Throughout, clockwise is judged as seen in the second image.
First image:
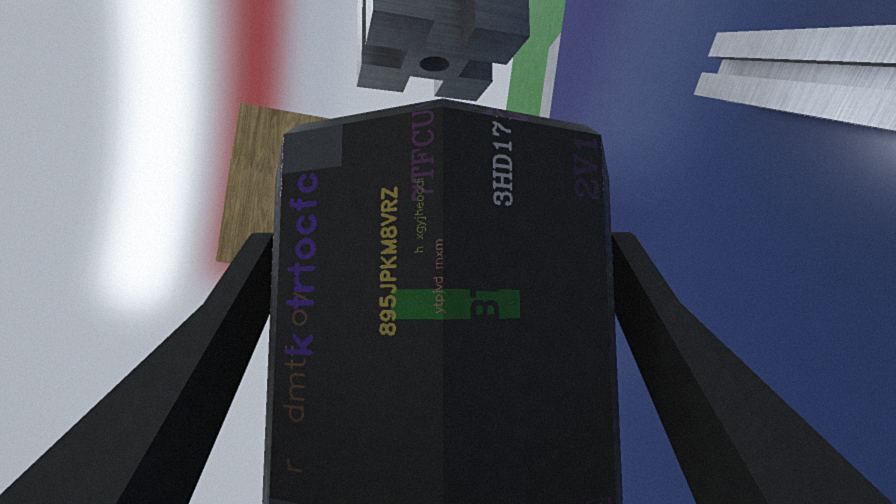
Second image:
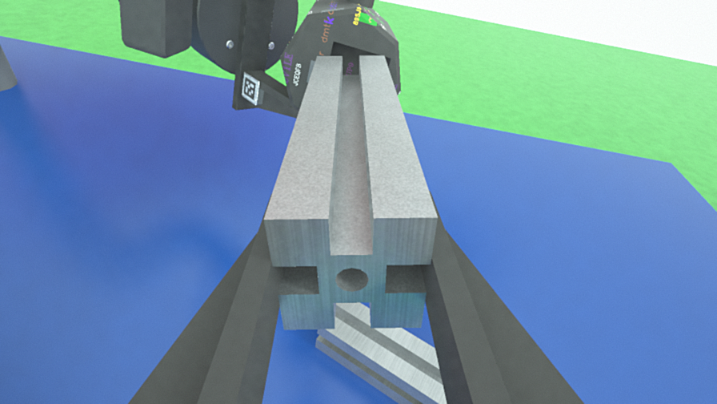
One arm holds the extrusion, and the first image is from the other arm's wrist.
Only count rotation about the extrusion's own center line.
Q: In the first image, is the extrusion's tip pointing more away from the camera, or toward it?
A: Toward
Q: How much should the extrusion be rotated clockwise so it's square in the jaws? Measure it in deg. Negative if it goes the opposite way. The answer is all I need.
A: 0
